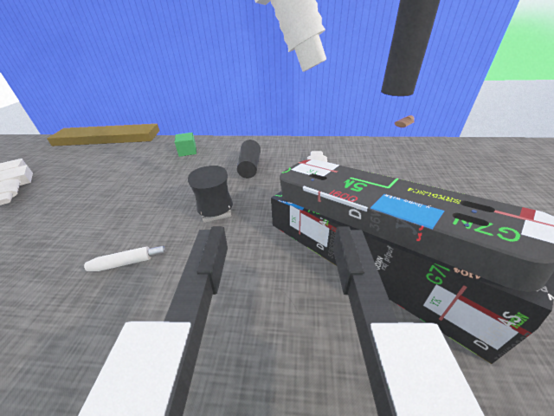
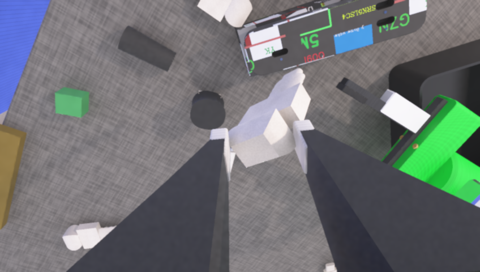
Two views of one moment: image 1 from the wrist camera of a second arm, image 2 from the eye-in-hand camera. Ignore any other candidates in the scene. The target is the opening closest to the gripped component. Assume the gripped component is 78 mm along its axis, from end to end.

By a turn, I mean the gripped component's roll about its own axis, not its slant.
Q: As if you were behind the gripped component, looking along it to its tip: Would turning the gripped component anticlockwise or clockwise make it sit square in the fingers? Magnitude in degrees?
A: 31° clockwise
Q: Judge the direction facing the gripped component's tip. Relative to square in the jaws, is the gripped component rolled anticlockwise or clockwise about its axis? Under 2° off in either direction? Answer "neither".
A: Clockwise
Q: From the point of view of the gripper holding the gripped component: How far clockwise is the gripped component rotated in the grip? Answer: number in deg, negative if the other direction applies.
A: -31
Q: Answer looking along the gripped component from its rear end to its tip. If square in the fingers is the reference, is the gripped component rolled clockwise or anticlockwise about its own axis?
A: Anticlockwise
